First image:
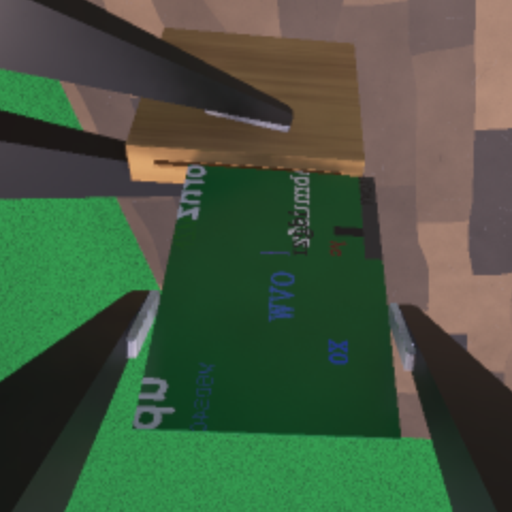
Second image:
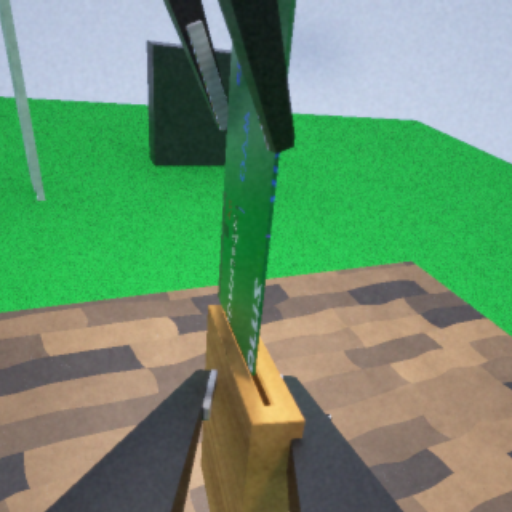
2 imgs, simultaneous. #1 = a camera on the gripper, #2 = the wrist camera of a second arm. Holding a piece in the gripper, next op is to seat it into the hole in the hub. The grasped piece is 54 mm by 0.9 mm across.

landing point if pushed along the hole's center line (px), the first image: [282, 168]
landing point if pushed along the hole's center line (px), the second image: [233, 335]
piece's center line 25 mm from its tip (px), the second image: [240, 245]
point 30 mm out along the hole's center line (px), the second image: [254, 242]
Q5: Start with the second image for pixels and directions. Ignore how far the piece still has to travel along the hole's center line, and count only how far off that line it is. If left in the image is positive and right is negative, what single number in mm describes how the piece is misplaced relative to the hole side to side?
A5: +4 mm
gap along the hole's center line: 2 mm
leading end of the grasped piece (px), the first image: [282, 171]
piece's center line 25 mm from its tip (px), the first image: [279, 229]
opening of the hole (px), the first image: [248, 169]
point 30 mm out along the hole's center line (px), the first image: [240, 240]
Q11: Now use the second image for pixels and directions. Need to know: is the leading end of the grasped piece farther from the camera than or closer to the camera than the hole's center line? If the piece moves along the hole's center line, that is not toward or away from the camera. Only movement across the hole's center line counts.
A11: farther
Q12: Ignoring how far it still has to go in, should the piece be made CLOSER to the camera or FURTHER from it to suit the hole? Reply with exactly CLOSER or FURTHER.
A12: CLOSER
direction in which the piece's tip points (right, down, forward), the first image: [-0.01, -0.77, 0.64]
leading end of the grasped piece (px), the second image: [233, 330]
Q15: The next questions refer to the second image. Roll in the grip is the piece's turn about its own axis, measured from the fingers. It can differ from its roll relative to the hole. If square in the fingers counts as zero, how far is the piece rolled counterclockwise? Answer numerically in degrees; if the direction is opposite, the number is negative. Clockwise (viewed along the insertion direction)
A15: 0
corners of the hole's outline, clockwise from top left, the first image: [155, 160], [339, 173], [339, 178], [155, 165]
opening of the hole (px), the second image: [244, 350]
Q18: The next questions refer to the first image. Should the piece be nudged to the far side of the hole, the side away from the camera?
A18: Yes
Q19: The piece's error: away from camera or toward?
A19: Toward the camera.
